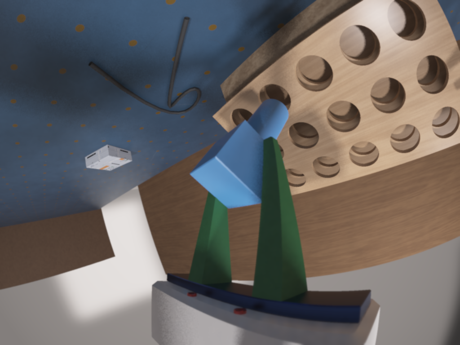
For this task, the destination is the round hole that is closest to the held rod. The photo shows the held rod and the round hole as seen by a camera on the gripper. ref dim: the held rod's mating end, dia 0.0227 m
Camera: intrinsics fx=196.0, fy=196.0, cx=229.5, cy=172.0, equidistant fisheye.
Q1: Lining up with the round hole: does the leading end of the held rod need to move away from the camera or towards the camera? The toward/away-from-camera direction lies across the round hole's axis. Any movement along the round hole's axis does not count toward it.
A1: towards

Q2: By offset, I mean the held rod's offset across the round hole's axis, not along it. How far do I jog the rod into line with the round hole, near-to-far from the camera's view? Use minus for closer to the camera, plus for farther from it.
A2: -3.1 mm

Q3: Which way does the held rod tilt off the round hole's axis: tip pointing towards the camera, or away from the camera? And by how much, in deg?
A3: 4° towards

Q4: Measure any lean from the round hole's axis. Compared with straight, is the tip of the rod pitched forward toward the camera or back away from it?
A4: The tip is pitched forward toward the camera.
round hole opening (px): (274, 99)
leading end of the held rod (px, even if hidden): (274, 111)
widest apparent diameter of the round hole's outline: 34 px
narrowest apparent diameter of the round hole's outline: 29 px
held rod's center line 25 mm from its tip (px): (262, 129)
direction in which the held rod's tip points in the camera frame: [0.49, -0.70, 0.52]
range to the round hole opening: 15.7 cm
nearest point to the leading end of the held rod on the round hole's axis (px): (271, 104)
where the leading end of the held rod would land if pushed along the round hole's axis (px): (277, 106)
